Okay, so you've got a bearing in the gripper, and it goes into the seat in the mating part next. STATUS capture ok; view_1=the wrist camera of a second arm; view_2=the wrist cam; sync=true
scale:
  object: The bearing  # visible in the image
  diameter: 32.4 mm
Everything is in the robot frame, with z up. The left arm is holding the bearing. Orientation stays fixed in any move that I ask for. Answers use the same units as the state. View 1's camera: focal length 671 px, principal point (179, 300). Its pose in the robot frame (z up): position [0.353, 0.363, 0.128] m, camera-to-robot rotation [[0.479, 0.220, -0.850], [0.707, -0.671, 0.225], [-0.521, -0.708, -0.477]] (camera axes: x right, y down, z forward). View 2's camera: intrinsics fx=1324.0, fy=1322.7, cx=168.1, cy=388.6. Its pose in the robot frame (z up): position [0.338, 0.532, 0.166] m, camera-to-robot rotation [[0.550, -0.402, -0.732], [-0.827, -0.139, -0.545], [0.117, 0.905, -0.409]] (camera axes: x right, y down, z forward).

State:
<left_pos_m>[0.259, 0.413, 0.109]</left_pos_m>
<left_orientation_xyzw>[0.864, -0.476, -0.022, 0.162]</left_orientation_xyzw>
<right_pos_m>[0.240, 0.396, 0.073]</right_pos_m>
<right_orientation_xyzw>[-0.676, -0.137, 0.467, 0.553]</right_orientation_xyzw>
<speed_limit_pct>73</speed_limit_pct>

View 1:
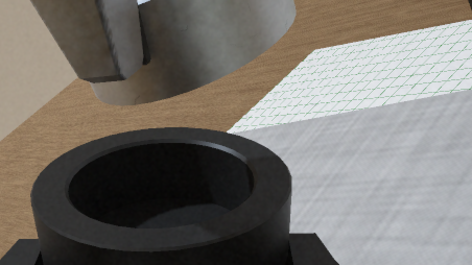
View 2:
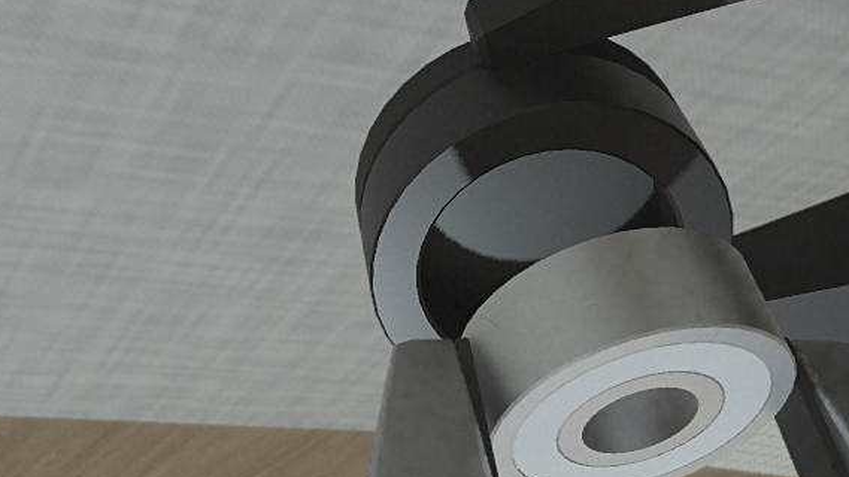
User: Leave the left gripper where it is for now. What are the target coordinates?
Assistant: [0.259, 0.413, 0.109]

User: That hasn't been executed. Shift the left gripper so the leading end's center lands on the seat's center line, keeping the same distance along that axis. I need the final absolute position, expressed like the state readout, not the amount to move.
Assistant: [0.254, 0.410, 0.112]

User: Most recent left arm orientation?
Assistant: [0.864, -0.476, -0.022, 0.162]
